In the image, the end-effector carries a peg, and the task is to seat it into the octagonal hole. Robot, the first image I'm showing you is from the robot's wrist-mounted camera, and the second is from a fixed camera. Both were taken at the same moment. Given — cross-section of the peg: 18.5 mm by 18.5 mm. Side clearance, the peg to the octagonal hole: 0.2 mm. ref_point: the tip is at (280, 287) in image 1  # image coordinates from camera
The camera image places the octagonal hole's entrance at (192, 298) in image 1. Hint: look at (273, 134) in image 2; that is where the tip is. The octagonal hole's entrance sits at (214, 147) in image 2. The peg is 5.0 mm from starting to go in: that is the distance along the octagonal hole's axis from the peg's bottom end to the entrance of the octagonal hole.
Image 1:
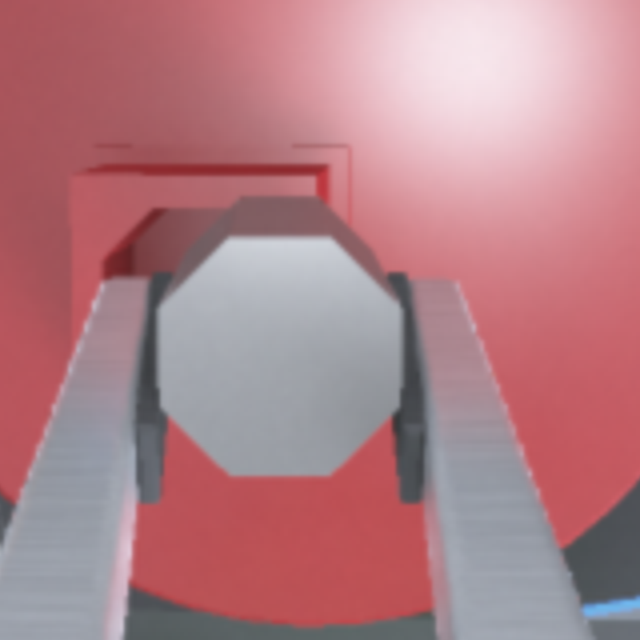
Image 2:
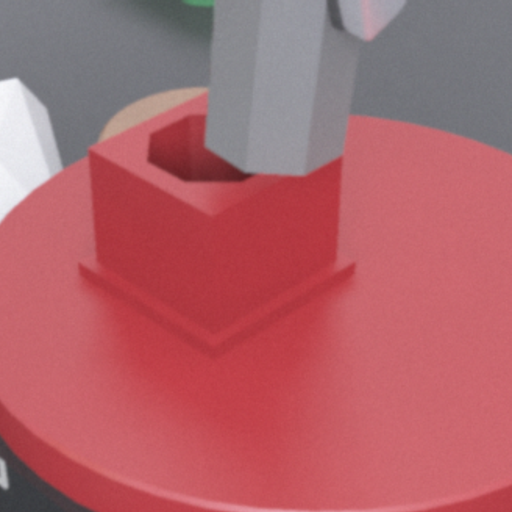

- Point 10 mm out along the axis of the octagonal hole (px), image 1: (177, 312)
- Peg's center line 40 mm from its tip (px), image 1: (280, 349)
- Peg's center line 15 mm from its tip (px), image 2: (284, 35)
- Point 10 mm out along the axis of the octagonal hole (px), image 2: (214, 82)
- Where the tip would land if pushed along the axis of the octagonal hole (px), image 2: (273, 166)
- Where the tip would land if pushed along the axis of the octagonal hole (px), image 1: (285, 281)
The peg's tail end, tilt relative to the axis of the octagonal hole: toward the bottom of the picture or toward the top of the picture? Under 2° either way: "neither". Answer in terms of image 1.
neither
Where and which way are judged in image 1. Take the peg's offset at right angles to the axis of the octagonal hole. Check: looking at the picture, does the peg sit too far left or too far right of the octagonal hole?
Too far right
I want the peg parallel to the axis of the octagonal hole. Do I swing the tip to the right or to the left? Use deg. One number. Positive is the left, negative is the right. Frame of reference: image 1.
-6
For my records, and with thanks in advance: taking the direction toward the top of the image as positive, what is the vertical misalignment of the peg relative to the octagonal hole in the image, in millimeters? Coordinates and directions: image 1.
+1.9 mm
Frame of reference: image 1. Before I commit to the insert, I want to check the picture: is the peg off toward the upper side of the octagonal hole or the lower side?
It's off toward the upper side in the picture.
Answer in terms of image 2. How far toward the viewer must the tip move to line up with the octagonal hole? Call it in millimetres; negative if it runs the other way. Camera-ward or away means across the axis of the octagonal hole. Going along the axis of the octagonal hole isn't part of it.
-5.4
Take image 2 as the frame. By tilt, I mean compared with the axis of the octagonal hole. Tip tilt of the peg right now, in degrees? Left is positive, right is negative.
+4°
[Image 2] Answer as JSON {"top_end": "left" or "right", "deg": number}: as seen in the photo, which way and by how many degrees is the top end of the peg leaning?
{"top_end": "right", "deg": 4}
